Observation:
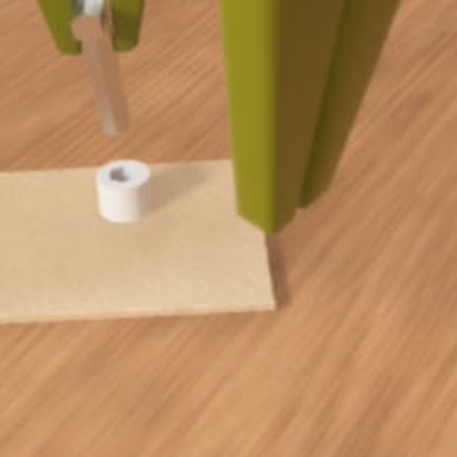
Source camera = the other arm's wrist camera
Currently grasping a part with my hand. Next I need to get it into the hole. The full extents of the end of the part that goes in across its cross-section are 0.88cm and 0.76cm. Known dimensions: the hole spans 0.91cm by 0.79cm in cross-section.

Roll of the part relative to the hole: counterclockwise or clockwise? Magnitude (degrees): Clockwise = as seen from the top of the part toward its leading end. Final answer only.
clockwise, 2°

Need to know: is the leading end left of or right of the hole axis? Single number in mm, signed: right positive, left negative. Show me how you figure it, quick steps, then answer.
Leading end at [118, 128], hole at [123, 174]
Gap along the axis ≈ 15.2 mm
Pushed straight in, it lands at [122, 174]
Its miss has a component of 0.4 px left
Scale that way ≈ 3.47 px/mm
Offset = 0.4 / 3.47 = 0.1 mm
=> -0.1
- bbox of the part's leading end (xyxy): [106, 122, 129, 135]
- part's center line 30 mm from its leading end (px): [96, 32]
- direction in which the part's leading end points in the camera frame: [0.19, 0.83, 0.53]
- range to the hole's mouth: 31.9 cm
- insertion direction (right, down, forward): [0.08, 0.84, 0.54]
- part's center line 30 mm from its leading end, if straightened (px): [108, 31]
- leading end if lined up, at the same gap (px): [118, 128]
